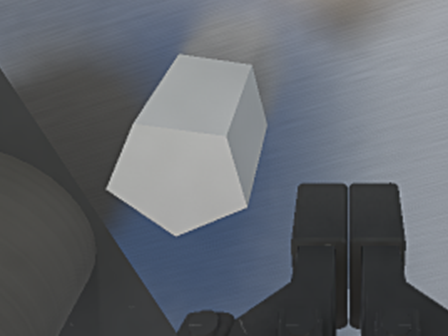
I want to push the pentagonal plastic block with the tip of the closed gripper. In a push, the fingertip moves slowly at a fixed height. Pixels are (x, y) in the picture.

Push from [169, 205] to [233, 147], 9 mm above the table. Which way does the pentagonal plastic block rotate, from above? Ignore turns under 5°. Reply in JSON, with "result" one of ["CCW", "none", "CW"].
{"result": "CCW"}
